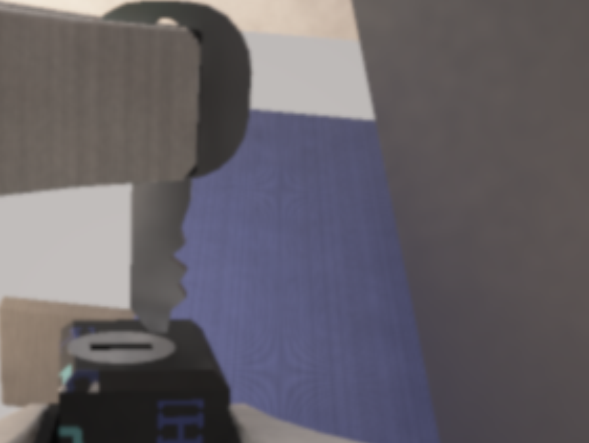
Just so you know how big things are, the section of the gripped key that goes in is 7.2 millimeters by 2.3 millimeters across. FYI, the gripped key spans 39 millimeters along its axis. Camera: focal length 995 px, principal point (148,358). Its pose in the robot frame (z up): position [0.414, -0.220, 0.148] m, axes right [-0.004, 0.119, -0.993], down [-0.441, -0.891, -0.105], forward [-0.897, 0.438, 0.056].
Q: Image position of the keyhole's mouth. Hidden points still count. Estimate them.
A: (121,347)

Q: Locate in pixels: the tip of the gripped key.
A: (159,329)

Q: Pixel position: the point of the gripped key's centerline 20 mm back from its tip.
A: (163,170)

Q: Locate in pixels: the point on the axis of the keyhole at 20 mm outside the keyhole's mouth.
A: (121,182)

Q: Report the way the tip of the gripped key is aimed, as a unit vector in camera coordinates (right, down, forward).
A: [-0.02, 0.94, 0.35]

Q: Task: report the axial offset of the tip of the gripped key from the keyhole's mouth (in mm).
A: 1.1

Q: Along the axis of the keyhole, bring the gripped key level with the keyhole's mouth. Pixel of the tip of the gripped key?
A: (159,337)

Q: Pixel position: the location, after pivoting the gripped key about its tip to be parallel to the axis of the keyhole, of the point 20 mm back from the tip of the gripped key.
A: (161,169)

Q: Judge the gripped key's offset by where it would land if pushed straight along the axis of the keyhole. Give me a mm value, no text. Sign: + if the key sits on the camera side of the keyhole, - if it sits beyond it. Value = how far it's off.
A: -4.2

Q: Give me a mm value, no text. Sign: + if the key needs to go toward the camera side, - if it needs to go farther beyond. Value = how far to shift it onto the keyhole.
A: 4.2

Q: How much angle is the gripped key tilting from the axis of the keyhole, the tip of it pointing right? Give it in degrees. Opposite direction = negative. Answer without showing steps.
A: -1

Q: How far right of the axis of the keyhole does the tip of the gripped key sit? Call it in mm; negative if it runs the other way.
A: +4.7

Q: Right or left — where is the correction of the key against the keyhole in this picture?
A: Left

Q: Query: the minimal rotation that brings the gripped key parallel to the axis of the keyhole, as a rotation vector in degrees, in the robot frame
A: [0, -1, 3]

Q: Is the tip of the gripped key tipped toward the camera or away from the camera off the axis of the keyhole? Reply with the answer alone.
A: Away

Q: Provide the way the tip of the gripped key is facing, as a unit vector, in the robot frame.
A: [-0.73, -0.69, -0.06]

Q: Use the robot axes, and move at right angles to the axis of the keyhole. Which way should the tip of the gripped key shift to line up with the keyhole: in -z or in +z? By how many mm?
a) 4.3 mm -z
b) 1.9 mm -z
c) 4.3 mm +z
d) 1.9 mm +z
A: c

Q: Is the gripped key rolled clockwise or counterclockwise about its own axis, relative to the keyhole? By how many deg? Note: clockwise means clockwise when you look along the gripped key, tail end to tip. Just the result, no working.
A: 11° clockwise

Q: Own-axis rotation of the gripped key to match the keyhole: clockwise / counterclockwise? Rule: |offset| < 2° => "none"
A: Counterclockwise

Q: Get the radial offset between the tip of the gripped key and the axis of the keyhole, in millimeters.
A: 6.3
